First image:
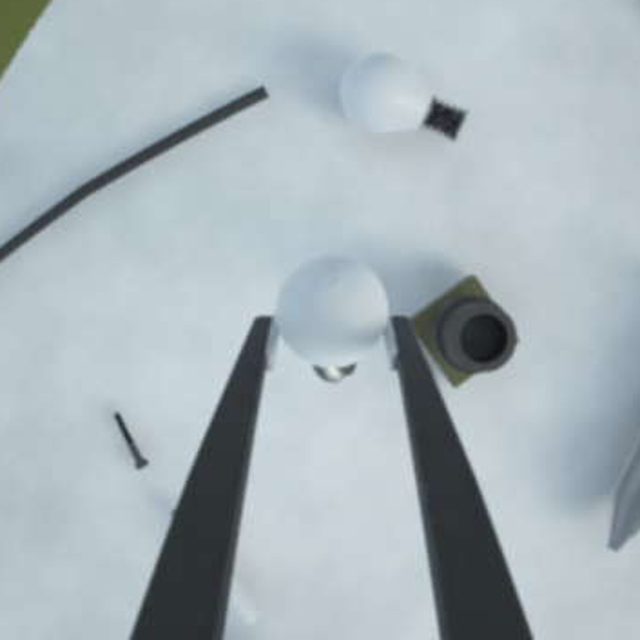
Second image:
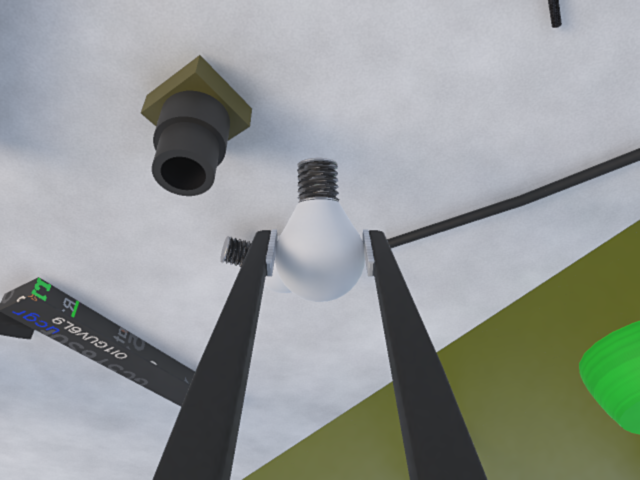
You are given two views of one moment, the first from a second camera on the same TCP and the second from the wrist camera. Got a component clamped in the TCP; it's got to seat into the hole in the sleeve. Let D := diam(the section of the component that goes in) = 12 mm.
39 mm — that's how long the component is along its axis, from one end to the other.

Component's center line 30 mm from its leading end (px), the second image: [320, 267]
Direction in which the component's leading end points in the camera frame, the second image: [-0.03, -0.99, 0.16]
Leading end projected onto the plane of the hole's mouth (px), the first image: [334, 362]
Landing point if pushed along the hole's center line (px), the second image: [317, 156]
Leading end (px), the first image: [334, 363]
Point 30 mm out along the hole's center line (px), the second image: [165, 250]
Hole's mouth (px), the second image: [183, 173]
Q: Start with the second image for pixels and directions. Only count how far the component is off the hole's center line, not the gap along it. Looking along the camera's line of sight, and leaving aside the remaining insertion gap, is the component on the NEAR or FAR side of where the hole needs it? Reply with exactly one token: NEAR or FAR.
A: NEAR
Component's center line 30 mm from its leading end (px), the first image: [331, 303]
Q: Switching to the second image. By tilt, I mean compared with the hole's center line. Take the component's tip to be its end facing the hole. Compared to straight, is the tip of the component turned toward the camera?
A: Yes
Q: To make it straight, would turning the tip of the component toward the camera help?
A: No
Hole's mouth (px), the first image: [484, 338]
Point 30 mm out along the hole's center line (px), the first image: [513, 349]
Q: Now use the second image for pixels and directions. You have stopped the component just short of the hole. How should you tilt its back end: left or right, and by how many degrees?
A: Left, 7°
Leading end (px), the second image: [317, 163]
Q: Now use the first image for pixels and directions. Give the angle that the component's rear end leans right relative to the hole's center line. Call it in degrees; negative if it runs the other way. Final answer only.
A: -1
